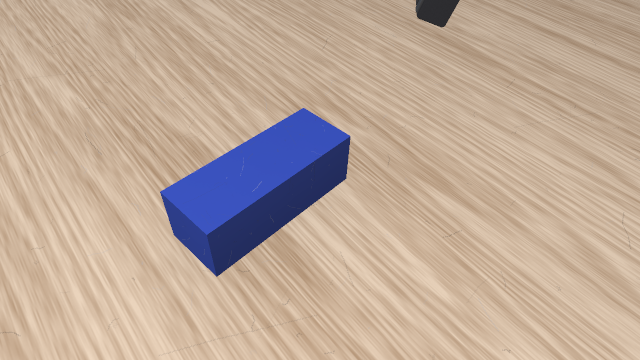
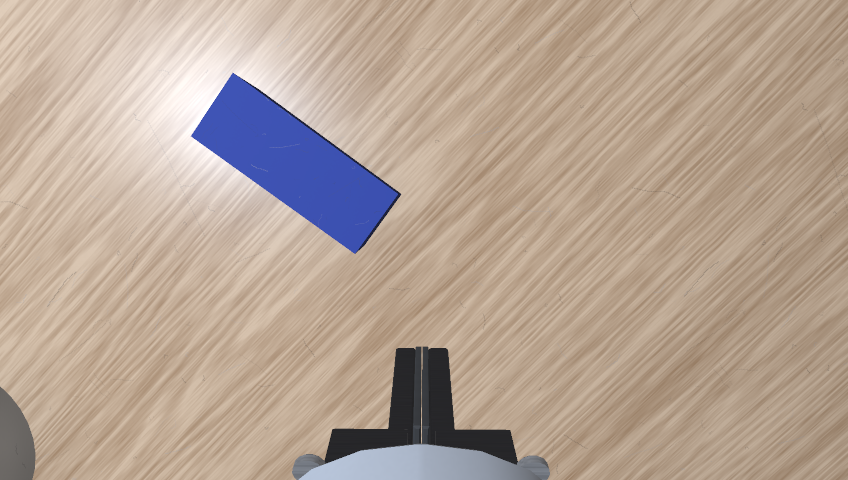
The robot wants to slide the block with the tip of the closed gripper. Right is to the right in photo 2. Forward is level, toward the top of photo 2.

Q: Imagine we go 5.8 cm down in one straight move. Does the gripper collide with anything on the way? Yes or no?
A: No
